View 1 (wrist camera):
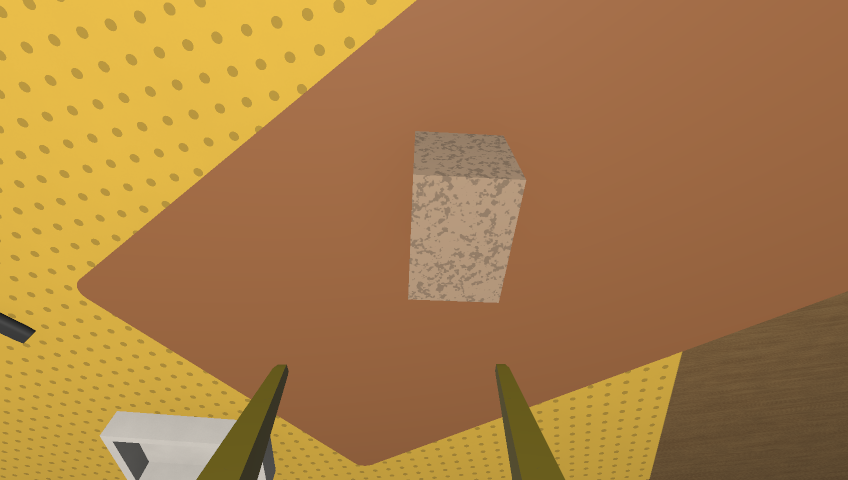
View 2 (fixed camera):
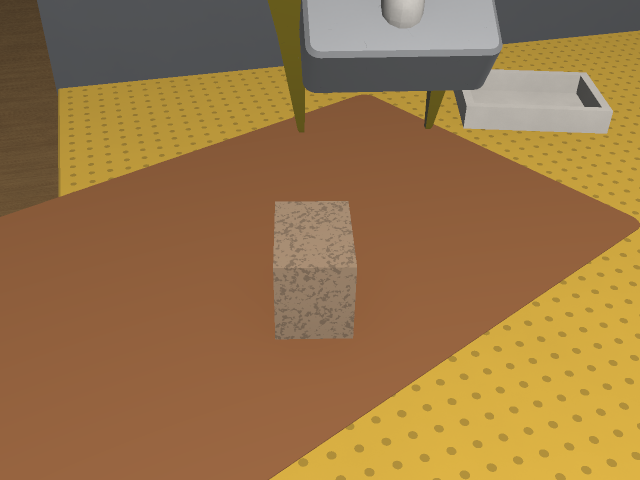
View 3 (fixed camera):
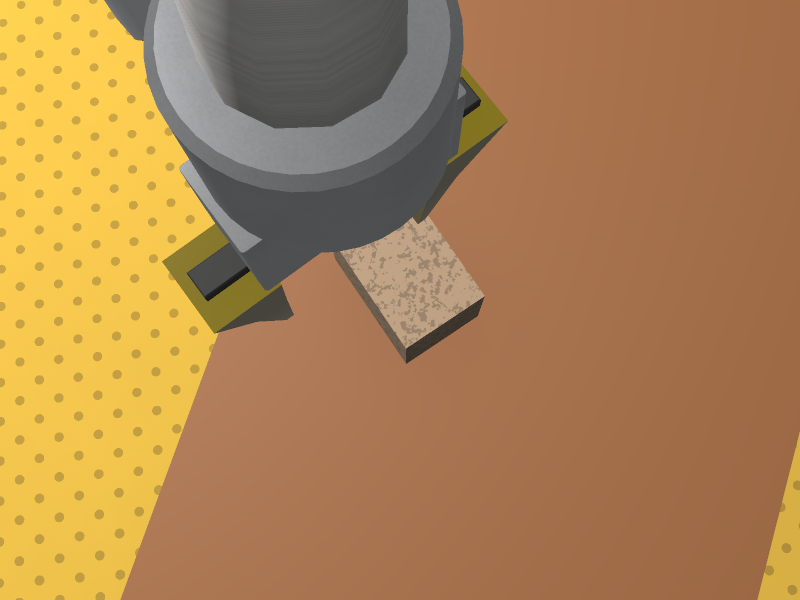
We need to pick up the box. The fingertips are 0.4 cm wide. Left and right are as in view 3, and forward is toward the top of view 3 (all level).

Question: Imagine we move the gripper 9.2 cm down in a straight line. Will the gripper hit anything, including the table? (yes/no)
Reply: yes
